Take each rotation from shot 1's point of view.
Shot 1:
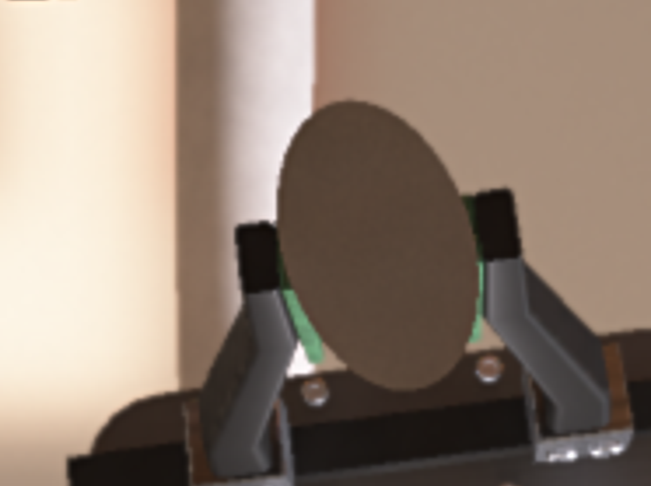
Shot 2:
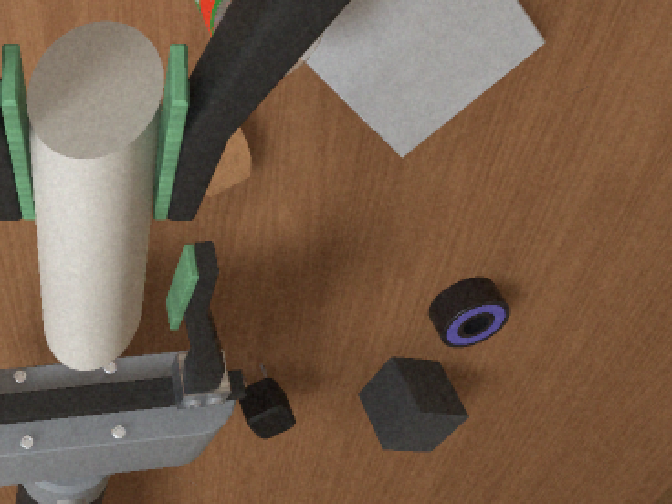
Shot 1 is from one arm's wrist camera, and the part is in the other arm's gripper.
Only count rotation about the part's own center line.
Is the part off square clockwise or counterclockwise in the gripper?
counterclockwise

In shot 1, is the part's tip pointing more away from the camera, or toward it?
toward

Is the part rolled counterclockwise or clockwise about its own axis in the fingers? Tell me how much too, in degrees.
10.6° counterclockwise
